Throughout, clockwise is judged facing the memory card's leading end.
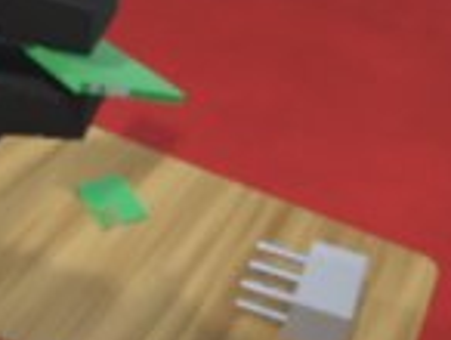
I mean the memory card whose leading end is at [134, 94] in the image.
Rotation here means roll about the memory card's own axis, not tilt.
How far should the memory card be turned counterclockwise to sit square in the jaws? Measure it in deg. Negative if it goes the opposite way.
+18
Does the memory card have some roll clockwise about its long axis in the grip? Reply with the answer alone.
yes
